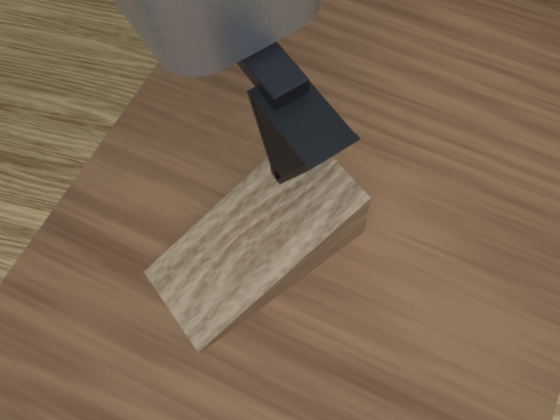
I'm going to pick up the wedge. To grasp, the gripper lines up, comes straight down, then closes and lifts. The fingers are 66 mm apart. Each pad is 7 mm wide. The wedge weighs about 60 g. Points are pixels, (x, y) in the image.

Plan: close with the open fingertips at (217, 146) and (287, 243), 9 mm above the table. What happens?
A finger hits the wedge on the way in.
